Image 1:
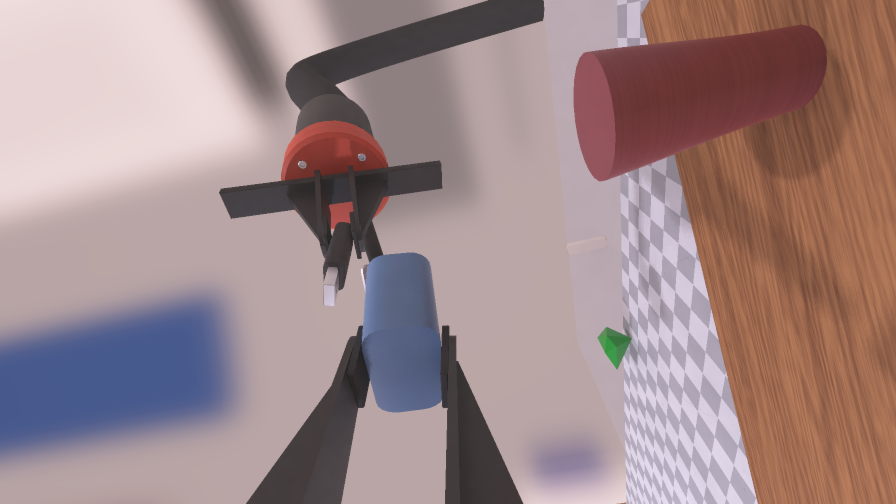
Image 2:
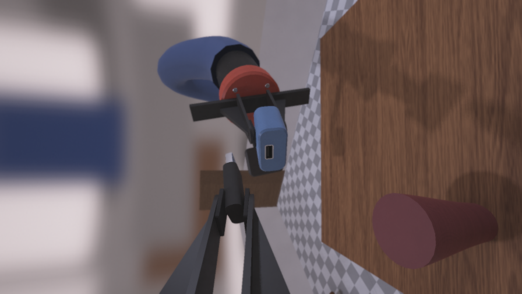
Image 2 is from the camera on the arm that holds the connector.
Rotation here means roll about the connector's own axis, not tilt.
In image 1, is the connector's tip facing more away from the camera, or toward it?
toward
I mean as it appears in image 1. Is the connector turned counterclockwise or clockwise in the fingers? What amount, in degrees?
12° clockwise
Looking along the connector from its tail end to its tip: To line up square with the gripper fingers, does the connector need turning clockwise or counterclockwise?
clockwise
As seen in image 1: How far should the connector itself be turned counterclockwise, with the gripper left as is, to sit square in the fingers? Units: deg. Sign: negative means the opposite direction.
12
